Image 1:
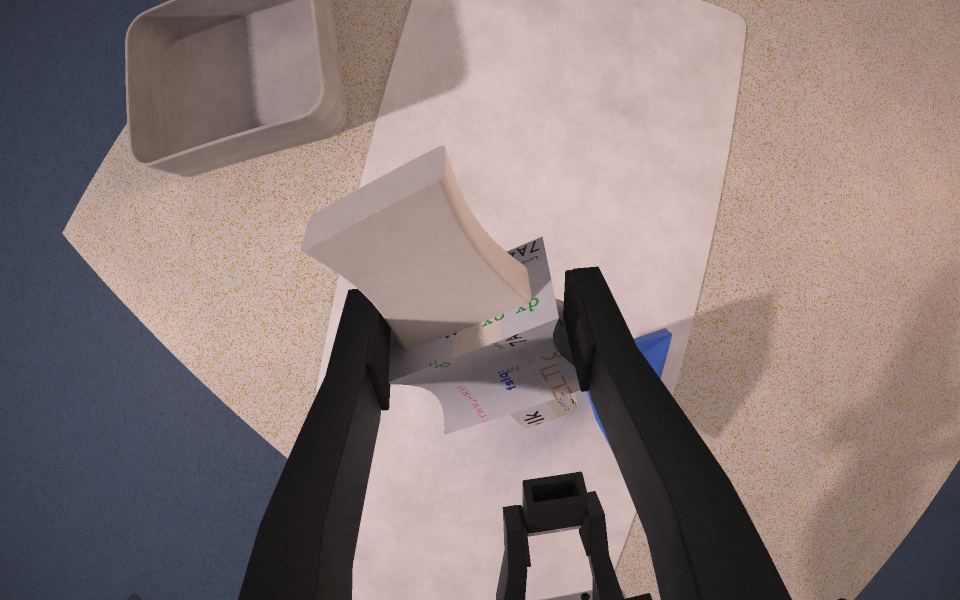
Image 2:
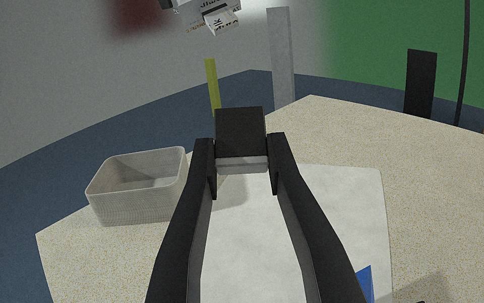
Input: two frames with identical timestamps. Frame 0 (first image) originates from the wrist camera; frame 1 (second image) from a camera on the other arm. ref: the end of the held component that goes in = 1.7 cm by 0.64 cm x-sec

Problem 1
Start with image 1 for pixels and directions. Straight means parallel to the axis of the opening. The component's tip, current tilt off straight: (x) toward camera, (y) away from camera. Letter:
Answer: y

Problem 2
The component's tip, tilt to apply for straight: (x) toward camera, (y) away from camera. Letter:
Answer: x

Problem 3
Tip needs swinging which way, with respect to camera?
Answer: Toward the camera.

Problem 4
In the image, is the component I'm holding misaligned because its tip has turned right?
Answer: Yes

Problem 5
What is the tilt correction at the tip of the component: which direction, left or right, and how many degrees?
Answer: Left, 24°

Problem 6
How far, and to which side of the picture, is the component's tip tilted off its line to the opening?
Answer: 24° to the right

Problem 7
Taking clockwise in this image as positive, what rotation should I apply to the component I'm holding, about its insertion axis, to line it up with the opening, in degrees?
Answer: -4°

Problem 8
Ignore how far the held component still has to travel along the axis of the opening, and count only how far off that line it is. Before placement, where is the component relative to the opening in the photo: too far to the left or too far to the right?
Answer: It's too far to the left.

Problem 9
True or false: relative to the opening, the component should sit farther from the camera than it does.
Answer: True

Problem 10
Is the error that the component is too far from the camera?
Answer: No
